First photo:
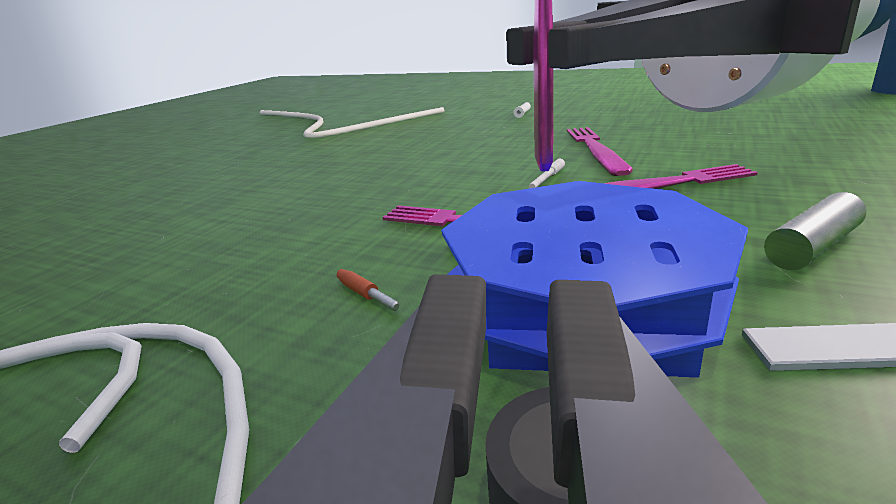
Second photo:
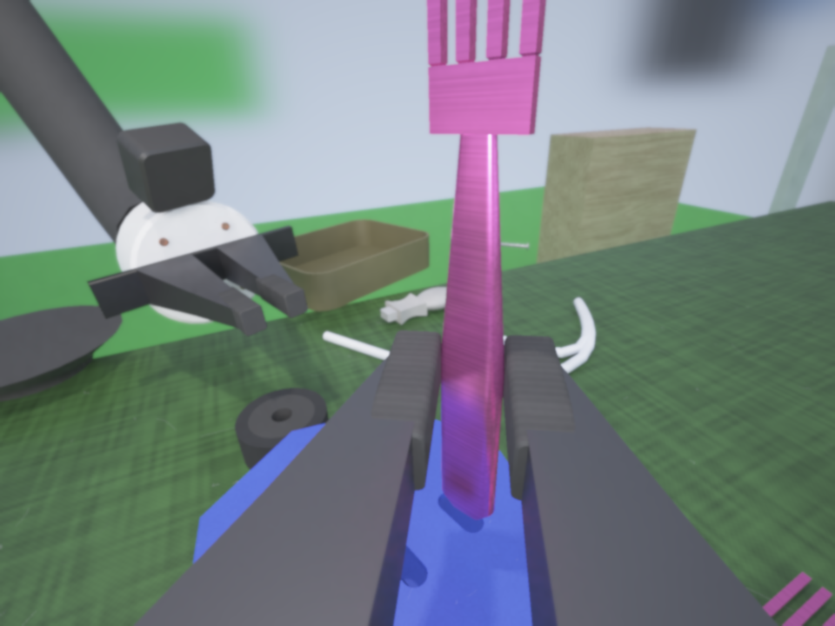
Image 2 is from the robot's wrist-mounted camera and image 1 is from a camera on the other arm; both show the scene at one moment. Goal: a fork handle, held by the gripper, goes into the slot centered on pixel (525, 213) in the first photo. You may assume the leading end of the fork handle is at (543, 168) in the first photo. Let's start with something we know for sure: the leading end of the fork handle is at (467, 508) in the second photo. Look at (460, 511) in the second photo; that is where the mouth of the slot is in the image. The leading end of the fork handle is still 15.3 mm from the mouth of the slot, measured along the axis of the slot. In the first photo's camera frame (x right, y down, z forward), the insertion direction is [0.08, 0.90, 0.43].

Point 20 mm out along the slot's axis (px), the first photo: (525, 163)
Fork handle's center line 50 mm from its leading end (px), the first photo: (543, 27)
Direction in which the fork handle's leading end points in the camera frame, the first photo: [0.08, 0.89, 0.44]
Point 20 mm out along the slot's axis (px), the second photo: (461, 462)
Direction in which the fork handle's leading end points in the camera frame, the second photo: [0.03, 0.89, 0.45]
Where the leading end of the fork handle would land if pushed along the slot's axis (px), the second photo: (465, 546)
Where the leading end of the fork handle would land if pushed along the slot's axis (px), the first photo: (543, 205)
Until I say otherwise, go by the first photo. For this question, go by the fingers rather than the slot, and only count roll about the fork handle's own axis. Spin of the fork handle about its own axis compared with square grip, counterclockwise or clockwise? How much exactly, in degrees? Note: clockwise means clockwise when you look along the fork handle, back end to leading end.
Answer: Clockwise, 31°
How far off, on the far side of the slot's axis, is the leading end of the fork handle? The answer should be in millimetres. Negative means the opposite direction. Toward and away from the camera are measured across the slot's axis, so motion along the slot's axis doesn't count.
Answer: 8.3
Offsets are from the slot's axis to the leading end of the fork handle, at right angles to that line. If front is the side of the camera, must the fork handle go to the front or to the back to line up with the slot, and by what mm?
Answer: To the front, 8.3 mm.
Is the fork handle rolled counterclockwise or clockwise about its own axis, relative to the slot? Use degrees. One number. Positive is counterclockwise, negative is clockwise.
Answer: 10
